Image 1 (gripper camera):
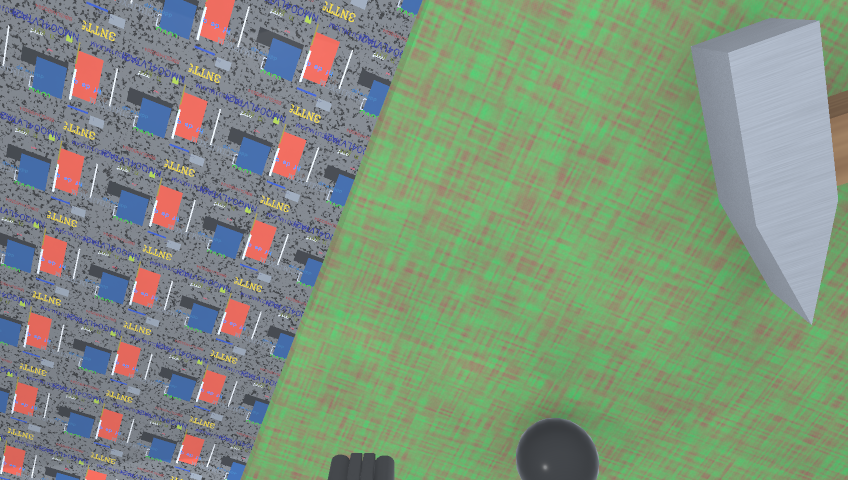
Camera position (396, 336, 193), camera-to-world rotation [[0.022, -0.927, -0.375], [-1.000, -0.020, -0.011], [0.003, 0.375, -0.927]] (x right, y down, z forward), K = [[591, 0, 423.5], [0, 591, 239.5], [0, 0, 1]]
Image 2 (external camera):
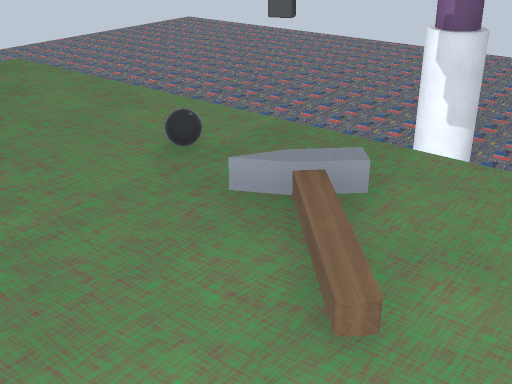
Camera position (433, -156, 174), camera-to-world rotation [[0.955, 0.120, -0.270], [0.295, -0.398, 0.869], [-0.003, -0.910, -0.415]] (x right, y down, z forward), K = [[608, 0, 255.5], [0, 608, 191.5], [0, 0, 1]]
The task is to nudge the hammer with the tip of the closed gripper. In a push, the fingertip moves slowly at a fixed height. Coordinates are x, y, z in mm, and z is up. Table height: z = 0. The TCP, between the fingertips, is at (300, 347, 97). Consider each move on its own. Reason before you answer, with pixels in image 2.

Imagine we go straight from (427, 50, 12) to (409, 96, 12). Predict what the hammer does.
Center of mass: (312, 176)
Path: (391, 351) to (363, 284)
Looking along the push, its line passes 4 mm right of the center of mass.
That leaves almost no lever to turn it.
Answer: It slides along with almost no turn.

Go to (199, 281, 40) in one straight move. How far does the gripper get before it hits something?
Path of the gripper's tip: (281, 16) to (140, 94)
Height above the table: 97 mm to 40 mm
Nothing is in the way.
Answer: All the way
